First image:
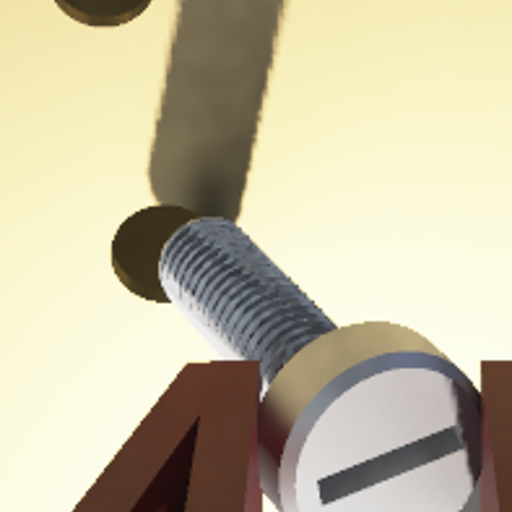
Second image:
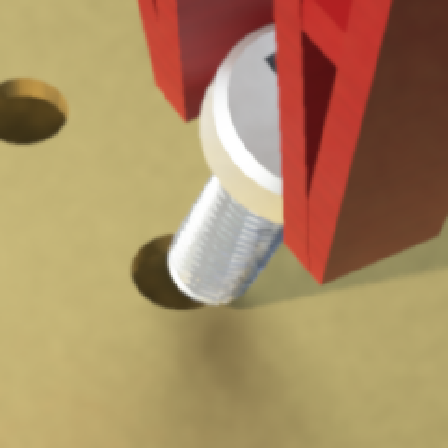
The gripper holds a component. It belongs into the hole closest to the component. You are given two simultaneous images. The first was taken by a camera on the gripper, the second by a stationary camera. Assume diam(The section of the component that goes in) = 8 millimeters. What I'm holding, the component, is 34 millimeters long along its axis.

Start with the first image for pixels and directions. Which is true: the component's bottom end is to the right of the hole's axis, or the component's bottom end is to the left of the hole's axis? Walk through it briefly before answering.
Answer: Tip at (202, 260), hole at (164, 254)
Gap along the axis ≈ 4.0 mm
Pushed straight in, it lands at (202, 239)
Its miss has a component of 38.3 px to the right
Scale that way ≈ 12.25 px/mm
Offset = 38.3 / 12.25 = 3.1 mm
Final answer: right
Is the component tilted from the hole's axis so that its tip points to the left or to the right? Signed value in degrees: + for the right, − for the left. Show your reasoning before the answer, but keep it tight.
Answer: Tip at (202, 260)
30 mm back along its center line: (364, 435)
If it were straight, that would be at (206, 461)
The difference has a component of 159.8 px to the right
At about 15.07 px/mm, that's 159.8 / 15.07 = 10.6 mm
Its rear end leans asin(10.6 / 30) = 21° that way, so its tip points to the left
Final answer: -21
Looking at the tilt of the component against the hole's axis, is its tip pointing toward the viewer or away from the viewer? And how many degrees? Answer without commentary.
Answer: away, 2°
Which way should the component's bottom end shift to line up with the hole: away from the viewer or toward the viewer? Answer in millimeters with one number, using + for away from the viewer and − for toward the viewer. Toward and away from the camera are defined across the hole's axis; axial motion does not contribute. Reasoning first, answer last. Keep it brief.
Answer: The first image: tip at (202, 260), hole at (164, 254)
The second image: tip at (210, 263), hole at (179, 271)
Let g be the gap along the axis, d the offset away from the first image's camera, and s the offset to the right in the first image
s ≈ 3.1 mm
In the first image it looks 0.5 mm out along the axis: 0.43 g + 0.9 d - 0.02 s = 0.5
In the second image it looks 0.9 mm out along the axis: 0.63 g - 0.38 d - 0.68 s = 0.9
Solving: g = 4.0 mm, d = -1.3 mm
Final answer: 1.3
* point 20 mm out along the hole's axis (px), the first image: (161, 374)
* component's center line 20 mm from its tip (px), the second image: (267, 177)
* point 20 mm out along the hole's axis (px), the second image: (188, 122)
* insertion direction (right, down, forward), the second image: [0.02, 0.72, 0.70]
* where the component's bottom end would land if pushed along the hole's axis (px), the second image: (208, 291)
